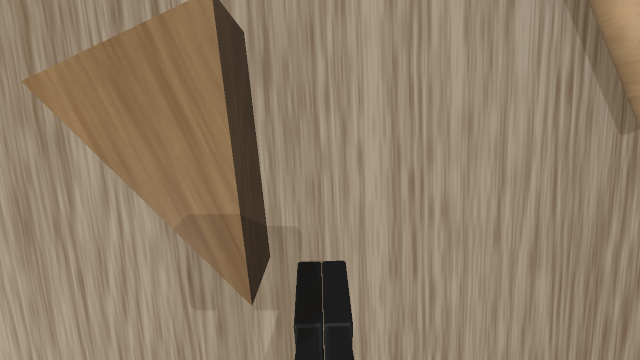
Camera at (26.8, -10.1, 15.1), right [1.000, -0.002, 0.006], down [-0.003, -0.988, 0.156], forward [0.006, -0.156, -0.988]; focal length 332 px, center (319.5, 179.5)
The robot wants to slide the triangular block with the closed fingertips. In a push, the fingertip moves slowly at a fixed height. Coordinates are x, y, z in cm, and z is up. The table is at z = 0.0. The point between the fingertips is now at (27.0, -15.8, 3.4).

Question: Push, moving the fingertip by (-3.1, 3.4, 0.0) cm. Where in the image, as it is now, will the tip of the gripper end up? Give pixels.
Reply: (235, 193)

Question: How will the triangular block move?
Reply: It slides, and turns clockwise by about 10° (seen from above).

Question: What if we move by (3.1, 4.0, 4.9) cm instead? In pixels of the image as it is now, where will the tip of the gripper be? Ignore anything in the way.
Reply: (474, 209)

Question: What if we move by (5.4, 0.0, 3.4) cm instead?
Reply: (522, 338)
